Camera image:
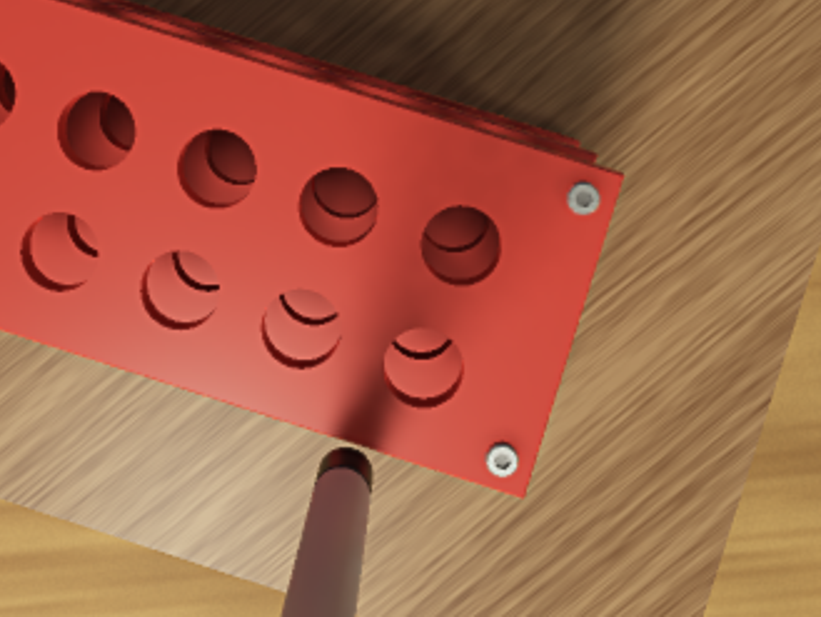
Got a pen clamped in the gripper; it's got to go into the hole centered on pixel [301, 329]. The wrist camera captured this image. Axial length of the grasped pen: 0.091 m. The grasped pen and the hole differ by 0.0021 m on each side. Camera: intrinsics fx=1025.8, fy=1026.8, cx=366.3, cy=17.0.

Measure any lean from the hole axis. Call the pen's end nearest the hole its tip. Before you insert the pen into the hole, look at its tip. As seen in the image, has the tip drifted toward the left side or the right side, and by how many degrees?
The right side, 2 degrees

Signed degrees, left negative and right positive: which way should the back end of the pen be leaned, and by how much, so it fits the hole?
+2°

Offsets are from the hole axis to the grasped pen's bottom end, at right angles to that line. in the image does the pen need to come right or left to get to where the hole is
left

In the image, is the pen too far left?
No

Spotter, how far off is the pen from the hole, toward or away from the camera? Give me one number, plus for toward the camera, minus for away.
-19.7 mm

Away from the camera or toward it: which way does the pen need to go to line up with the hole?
toward
